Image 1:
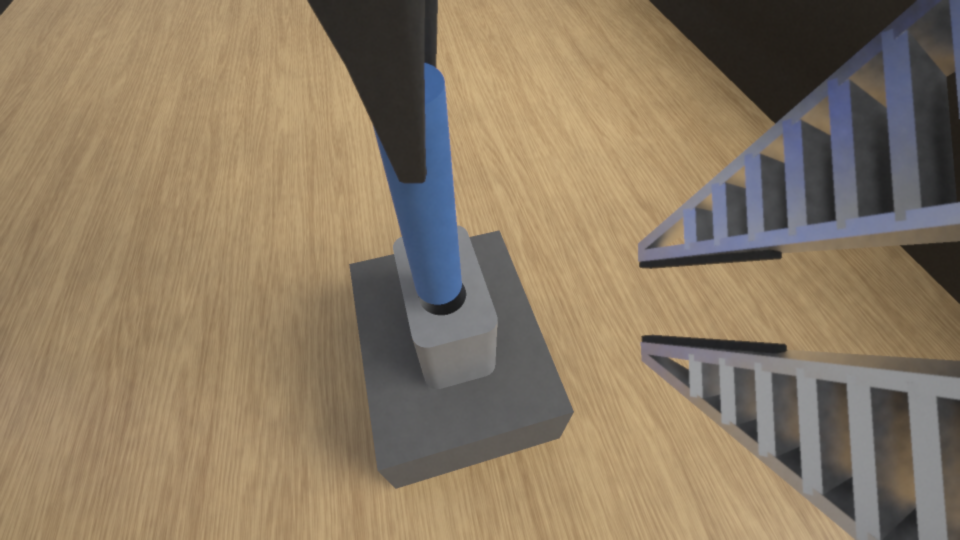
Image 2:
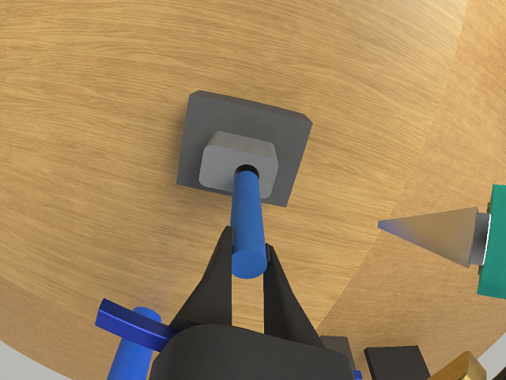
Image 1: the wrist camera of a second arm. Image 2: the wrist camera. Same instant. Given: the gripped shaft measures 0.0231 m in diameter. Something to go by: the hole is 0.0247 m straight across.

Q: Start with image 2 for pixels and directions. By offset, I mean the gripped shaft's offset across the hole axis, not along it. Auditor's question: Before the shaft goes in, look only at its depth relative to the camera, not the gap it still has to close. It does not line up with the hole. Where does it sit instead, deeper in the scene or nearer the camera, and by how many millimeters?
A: Deeper in the scene, 1.2 mm

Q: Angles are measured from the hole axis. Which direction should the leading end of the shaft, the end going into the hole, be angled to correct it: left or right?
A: right

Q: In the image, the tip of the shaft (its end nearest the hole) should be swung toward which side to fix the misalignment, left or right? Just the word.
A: right
